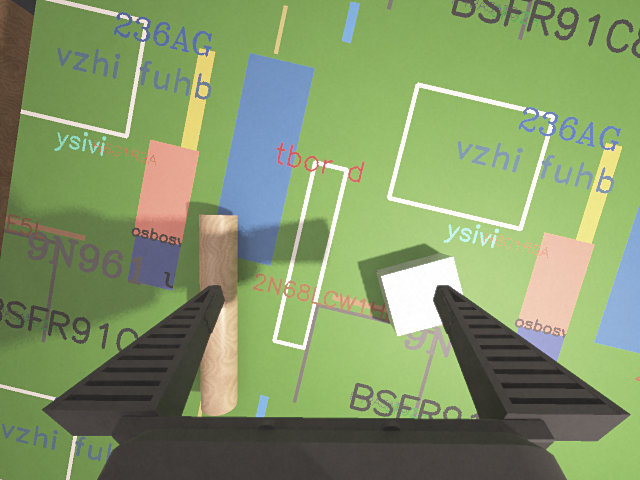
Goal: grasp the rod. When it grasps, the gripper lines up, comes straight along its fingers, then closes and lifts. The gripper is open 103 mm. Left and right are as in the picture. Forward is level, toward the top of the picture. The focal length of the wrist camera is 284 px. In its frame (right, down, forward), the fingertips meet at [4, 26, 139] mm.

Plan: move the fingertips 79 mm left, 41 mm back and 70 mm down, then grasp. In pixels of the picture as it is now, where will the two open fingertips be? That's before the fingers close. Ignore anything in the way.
[154, 320] and [289, 321]

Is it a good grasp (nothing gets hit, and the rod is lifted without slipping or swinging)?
Yes.

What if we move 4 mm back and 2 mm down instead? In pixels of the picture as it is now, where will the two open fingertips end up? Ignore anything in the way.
[224, 299] and [432, 298]

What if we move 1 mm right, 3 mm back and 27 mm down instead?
[241, 285] and [417, 284]

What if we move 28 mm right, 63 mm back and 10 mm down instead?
[284, 403] and [477, 404]

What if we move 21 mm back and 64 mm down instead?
[256, 297] and [399, 297]
